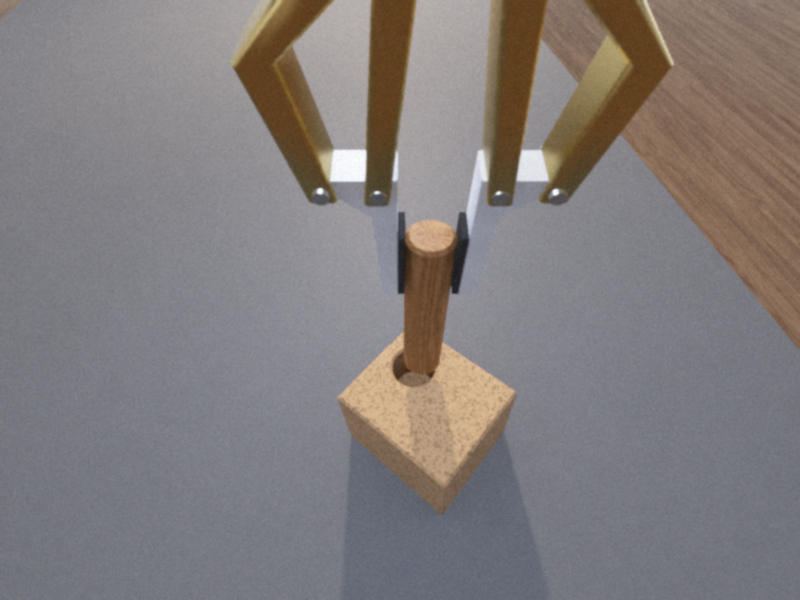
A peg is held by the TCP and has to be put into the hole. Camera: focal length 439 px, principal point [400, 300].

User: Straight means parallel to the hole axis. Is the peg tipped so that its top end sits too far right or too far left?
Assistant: right
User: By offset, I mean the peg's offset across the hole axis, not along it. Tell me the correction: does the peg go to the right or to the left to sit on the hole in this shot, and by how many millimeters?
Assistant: To the left, 3.9 millimeters
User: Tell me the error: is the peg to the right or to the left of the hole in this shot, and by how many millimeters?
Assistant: To the right, 3.9 millimeters
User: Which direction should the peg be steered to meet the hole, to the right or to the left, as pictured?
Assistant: It should be steered to the left.
